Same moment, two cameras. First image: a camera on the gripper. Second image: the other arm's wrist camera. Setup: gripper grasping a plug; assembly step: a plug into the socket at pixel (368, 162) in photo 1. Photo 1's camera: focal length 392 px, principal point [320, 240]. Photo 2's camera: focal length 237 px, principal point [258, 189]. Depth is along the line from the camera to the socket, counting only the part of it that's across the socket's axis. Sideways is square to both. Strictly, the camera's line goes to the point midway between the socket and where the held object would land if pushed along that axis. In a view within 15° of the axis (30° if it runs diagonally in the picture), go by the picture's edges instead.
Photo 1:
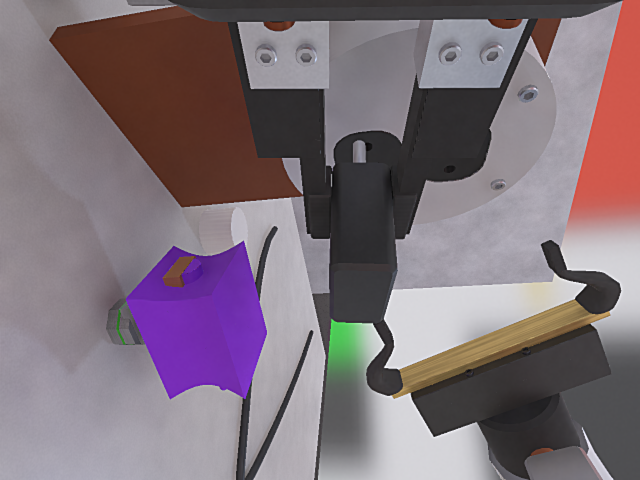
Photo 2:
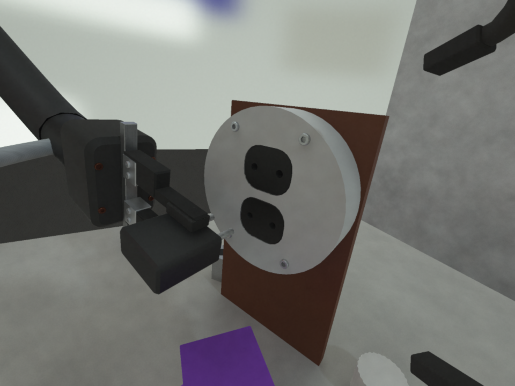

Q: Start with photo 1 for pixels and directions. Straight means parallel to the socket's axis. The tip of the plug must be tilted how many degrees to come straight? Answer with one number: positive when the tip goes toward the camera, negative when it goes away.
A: +2.2°
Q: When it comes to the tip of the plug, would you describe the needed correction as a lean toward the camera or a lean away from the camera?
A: Toward
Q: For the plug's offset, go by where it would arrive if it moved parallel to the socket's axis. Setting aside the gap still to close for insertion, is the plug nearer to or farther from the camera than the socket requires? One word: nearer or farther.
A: nearer
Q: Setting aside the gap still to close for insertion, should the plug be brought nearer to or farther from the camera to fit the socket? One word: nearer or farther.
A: farther
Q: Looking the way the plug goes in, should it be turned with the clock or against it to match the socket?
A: Against it
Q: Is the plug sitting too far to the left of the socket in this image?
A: Yes
